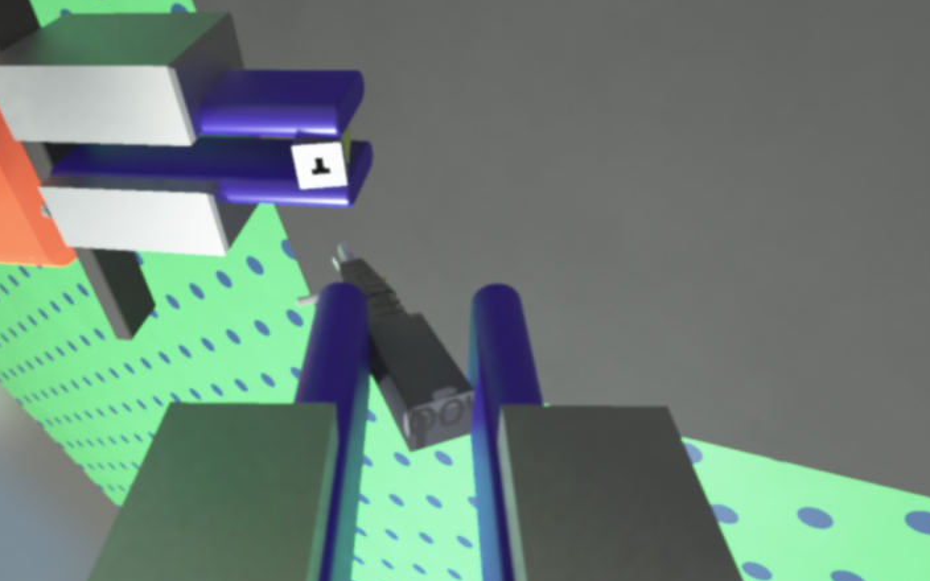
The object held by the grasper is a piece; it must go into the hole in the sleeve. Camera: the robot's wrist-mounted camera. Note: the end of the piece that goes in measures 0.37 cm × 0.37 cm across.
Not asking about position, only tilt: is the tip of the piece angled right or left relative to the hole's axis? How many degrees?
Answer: left, 20°
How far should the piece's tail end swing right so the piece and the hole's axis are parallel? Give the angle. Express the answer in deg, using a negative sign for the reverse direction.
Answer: -20
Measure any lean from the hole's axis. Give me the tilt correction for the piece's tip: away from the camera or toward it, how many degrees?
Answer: Toward the camera, 6°
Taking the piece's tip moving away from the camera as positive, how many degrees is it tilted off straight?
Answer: 6°
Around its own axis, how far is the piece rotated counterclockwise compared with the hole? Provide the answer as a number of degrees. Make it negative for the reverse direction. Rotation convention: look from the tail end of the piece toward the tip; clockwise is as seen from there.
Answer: -6
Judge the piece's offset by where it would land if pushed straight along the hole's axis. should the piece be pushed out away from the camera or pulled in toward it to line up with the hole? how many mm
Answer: pulled in toward the camera, 1.8 mm
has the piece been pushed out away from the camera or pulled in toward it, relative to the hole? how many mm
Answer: pushed out away from the camera, 1.8 mm
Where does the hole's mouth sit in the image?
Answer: x=320, y=166
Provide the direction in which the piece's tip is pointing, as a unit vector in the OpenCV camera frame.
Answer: [-0.38, -0.56, 0.73]
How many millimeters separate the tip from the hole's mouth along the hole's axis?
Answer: 27.8 mm
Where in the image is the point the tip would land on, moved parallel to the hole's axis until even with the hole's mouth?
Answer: x=347, y=177
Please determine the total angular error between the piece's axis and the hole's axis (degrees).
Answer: 21°
